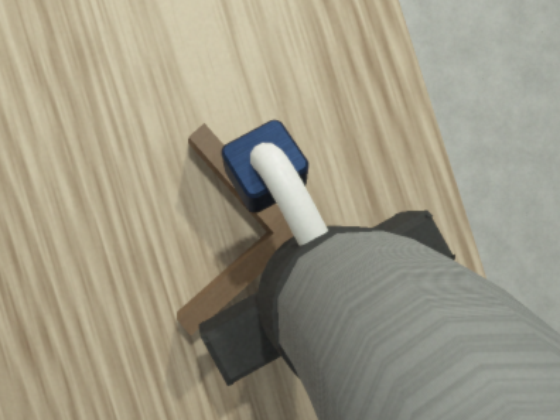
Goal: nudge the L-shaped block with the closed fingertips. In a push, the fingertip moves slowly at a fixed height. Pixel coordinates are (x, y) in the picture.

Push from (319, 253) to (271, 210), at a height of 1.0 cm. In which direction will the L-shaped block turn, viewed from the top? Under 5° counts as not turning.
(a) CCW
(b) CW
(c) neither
a
